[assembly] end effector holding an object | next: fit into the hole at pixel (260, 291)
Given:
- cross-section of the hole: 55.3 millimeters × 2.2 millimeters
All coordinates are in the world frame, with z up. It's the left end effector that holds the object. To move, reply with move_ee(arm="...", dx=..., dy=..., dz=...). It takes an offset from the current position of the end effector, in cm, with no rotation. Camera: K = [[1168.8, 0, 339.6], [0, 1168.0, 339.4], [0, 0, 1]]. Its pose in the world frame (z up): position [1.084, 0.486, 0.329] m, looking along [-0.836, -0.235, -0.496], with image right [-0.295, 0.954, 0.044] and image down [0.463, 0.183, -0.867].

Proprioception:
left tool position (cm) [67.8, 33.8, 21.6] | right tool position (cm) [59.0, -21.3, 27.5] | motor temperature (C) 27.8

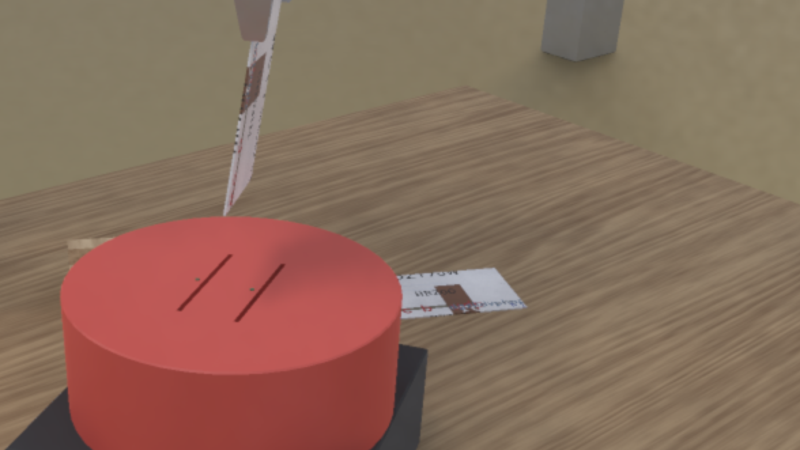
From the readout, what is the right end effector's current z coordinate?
27.5 cm
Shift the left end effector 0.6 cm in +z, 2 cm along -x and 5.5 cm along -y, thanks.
move_ee(arm="left", dx=-2.0, dy=-5.5, dz=0.6)
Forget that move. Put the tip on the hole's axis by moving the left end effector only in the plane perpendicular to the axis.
move_ee(arm="left", dx=-0.2, dy=0.9, dz=0.0)
